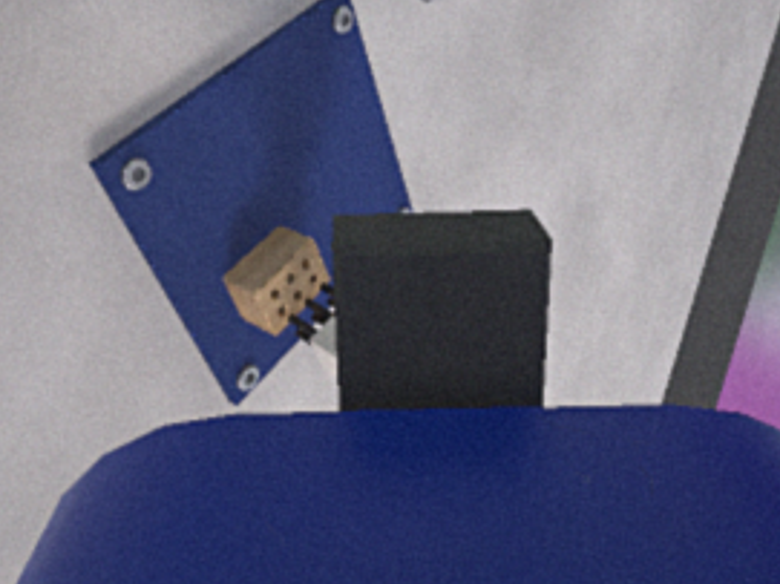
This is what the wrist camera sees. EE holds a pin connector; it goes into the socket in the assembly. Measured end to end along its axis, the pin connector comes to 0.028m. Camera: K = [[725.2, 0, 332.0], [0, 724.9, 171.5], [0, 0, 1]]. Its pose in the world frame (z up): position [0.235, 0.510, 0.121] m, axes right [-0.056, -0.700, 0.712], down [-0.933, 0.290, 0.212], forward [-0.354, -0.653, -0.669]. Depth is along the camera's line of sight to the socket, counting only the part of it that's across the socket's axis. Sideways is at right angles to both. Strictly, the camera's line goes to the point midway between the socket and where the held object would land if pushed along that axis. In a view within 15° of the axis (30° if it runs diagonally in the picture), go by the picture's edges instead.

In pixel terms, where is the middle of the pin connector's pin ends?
(310, 309)
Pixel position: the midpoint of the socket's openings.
(295, 287)
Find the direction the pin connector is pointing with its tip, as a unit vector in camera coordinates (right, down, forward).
[-0.69, -0.29, 0.66]
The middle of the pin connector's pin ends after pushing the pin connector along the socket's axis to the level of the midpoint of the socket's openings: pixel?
(302, 305)
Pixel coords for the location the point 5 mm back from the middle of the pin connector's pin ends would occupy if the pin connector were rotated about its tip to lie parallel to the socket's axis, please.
(326, 317)
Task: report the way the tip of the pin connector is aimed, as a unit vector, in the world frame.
[0.07, -0.03, -1.00]
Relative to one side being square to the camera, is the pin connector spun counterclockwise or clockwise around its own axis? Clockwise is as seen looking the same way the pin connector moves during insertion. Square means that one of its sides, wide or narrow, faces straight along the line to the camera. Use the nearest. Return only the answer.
clockwise
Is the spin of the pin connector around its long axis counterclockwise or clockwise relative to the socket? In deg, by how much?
3° counterclockwise
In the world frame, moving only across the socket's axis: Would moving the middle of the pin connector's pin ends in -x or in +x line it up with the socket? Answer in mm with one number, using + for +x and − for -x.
+5.3
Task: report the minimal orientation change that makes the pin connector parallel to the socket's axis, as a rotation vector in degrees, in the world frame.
[2, 4, 0]
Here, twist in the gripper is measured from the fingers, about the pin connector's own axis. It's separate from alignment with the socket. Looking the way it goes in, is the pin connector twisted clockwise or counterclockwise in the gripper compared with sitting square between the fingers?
It's twisted counterclockwise in the gripper.
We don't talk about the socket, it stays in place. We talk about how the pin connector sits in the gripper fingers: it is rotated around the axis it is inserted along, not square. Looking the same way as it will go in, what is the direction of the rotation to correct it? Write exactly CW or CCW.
CW
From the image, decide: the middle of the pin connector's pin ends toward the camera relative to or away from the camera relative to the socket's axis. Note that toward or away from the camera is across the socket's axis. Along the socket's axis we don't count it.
away
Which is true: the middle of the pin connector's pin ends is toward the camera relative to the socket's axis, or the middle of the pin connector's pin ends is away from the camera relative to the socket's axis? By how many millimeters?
4.8 mm away
